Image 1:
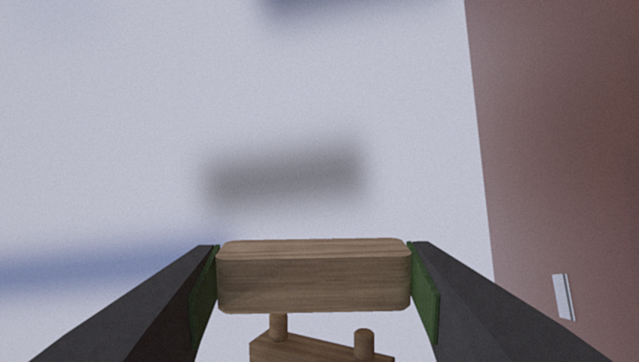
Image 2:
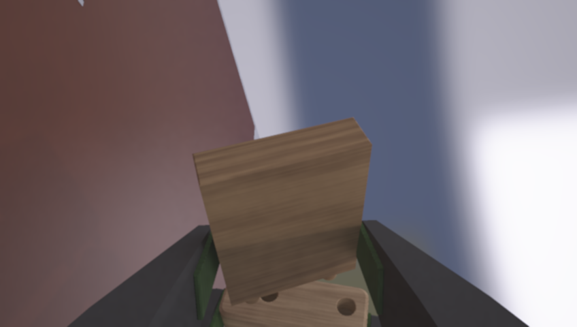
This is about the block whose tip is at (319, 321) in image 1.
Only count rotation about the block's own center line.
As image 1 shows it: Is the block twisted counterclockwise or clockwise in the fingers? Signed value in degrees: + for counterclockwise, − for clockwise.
-16

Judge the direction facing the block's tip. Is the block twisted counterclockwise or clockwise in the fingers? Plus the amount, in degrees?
Clockwise, 16°

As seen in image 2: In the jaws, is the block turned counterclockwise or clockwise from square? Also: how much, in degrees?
Counterclockwise, 16°

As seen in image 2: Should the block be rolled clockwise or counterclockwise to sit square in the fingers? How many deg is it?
Clockwise, 16°
